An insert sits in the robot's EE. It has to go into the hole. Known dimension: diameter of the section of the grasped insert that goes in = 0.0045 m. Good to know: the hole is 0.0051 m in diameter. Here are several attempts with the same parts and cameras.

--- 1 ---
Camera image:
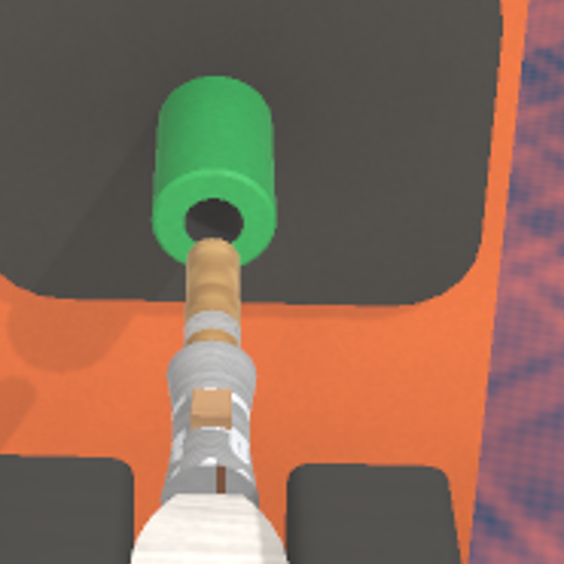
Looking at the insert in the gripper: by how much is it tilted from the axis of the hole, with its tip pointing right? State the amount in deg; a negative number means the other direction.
0
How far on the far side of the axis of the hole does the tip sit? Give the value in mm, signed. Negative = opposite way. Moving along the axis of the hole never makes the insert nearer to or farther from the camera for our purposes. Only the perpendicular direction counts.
0.0
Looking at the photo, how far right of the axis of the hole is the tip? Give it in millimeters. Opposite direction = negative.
0.0
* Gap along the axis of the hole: 5.2 mm

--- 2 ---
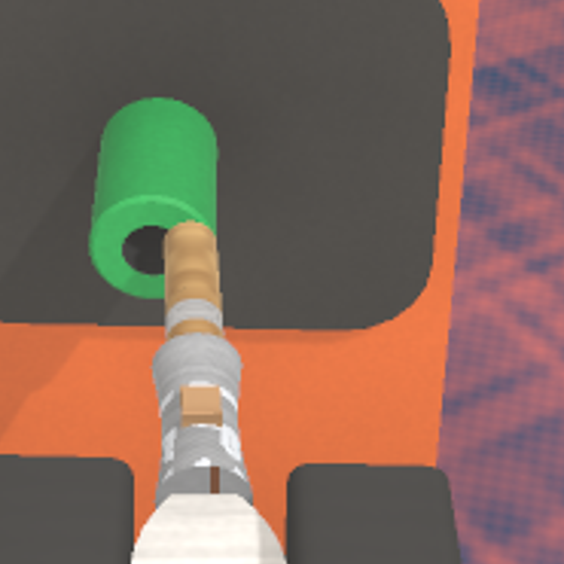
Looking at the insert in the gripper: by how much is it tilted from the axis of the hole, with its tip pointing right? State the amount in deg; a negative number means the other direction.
-3
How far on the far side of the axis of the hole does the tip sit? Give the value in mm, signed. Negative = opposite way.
-2.0
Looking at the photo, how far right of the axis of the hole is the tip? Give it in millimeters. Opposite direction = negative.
3.1
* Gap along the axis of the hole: 1.2 mm

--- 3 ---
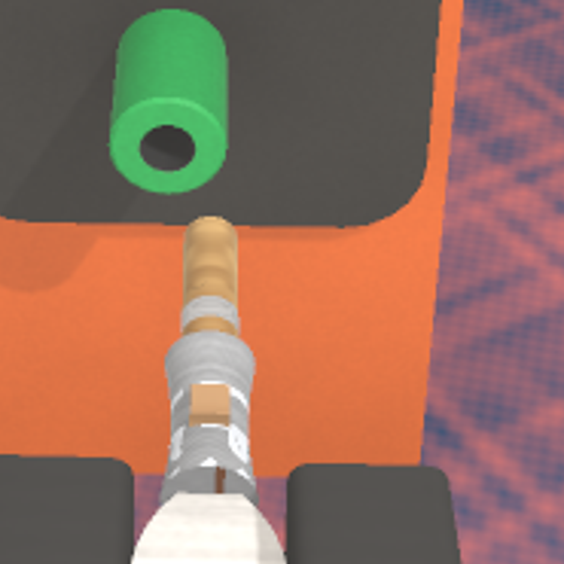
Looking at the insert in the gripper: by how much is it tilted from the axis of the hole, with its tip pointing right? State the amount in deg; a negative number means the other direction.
0
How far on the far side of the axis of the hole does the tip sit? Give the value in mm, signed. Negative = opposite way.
-1.9
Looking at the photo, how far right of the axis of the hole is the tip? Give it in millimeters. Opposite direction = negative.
4.0
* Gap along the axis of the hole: 15.3 mm

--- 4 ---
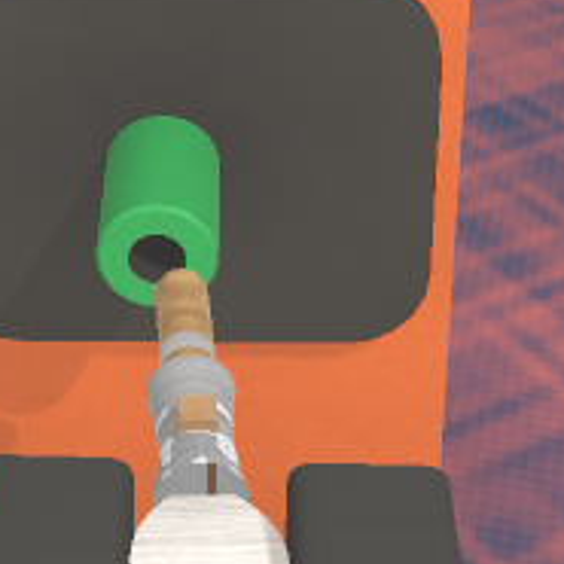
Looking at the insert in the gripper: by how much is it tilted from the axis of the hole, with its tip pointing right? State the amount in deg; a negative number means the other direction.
-4
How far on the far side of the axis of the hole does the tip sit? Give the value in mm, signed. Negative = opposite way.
-0.8
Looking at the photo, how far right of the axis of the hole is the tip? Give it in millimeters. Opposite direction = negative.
2.2
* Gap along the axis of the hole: 5.6 mm

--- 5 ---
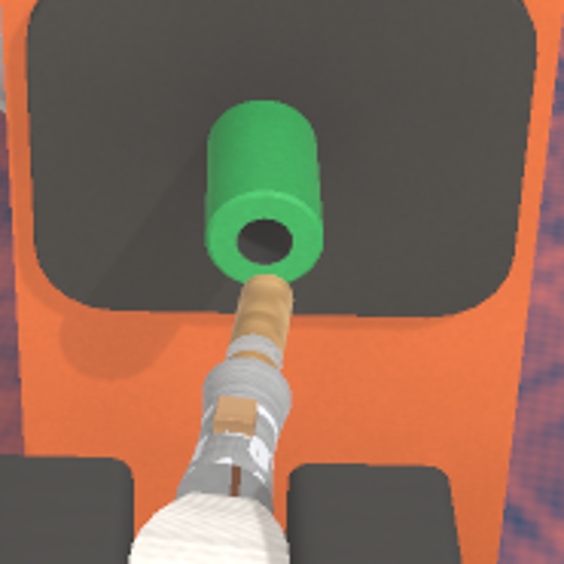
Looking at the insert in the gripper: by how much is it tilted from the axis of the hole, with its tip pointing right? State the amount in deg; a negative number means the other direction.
7
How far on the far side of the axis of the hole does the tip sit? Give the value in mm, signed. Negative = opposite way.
-3.1
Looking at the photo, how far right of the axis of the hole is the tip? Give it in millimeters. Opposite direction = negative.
0.1
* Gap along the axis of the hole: 12.0 mm

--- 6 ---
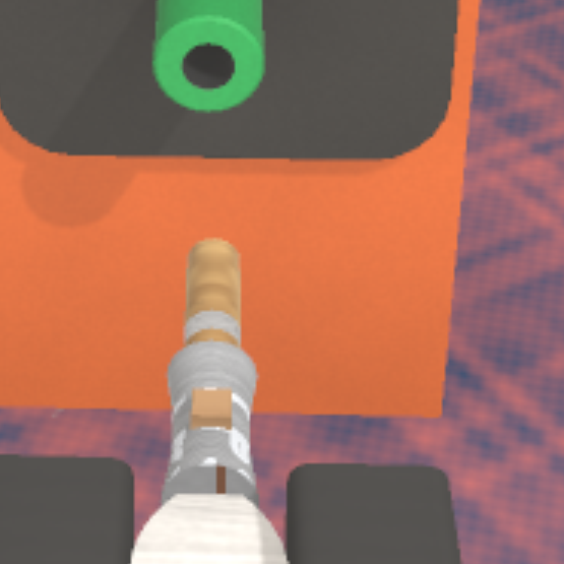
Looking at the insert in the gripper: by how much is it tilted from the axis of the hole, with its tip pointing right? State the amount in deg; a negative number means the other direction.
0
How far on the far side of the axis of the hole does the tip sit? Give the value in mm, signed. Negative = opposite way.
2.7
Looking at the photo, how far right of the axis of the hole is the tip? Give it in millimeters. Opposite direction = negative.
0.7
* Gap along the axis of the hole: 27.6 mm

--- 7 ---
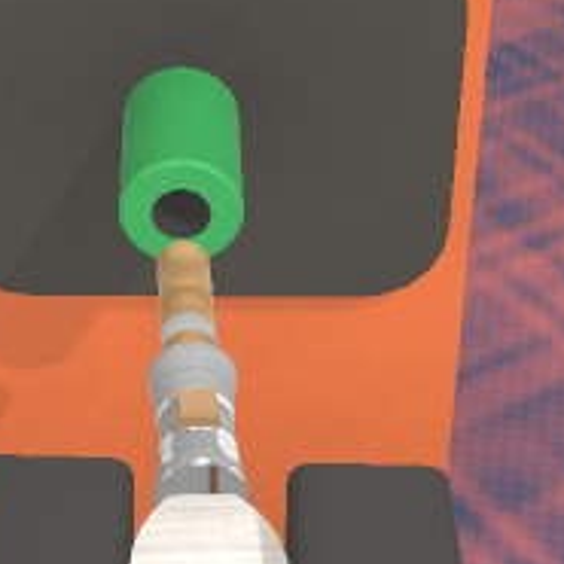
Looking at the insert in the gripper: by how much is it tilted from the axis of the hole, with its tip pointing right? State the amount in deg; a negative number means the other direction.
-3
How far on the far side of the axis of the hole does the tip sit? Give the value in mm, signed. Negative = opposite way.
1.6
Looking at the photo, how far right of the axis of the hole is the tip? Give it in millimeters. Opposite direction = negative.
0.1
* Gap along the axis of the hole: 4.7 mm
